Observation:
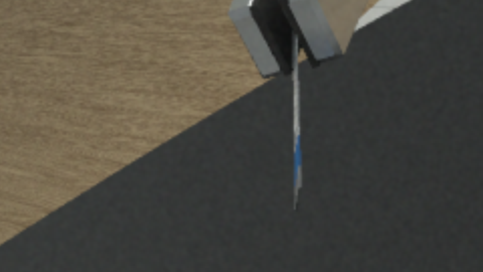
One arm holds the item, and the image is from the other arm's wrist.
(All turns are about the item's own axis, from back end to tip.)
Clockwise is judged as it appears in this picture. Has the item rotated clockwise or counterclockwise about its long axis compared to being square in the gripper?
Clockwise
